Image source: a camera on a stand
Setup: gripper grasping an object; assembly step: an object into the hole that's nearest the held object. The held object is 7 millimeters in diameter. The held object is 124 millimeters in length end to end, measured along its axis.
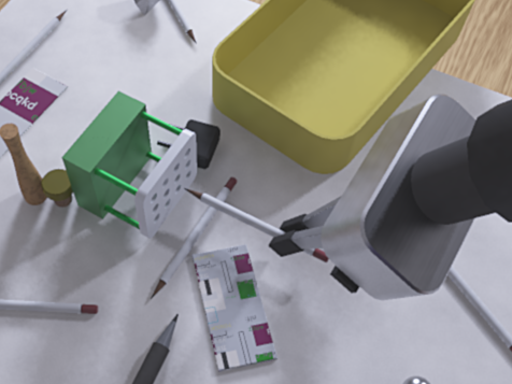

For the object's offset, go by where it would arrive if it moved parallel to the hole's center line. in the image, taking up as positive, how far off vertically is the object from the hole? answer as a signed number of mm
+2.8 mm
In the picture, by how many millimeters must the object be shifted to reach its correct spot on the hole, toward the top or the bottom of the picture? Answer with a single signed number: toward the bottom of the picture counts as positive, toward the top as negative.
+2.8 mm
